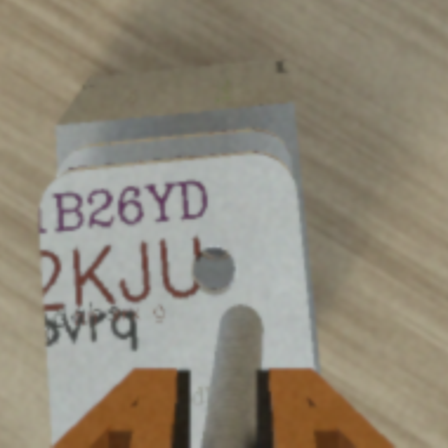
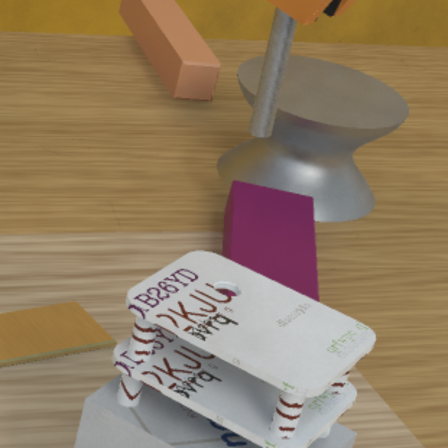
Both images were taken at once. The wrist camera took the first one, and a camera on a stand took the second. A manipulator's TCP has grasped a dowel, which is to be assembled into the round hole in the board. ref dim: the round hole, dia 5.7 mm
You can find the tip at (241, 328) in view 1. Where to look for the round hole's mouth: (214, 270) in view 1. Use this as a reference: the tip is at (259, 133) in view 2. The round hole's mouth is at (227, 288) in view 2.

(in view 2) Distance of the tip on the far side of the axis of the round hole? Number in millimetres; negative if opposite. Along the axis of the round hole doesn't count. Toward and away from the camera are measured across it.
5.5

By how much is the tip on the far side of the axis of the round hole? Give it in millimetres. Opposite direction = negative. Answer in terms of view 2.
5.5

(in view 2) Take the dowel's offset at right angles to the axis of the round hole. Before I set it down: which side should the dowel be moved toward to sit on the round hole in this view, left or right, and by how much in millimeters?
Right, 2.3 millimeters

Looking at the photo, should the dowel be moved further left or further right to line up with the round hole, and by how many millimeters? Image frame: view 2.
Further right, 2.3 mm

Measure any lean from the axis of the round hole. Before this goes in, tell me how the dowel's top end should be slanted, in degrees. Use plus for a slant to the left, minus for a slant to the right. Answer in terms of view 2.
-2°

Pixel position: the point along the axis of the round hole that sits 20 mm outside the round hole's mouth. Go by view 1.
(209, 324)

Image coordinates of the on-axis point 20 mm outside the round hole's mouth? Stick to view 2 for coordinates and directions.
(250, 208)

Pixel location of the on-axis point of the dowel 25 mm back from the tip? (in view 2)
(285, 20)

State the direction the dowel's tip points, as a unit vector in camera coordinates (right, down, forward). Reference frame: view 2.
[-0.12, 0.86, 0.50]

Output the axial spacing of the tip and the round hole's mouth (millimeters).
34.7 mm

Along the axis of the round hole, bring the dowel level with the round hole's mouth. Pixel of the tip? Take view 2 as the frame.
(220, 274)

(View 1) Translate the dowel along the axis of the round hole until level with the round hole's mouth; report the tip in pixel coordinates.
(242, 233)

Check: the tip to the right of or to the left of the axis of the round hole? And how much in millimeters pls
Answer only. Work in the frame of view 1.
right, 3.6 mm

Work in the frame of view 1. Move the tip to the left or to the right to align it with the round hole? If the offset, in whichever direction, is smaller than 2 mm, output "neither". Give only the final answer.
left
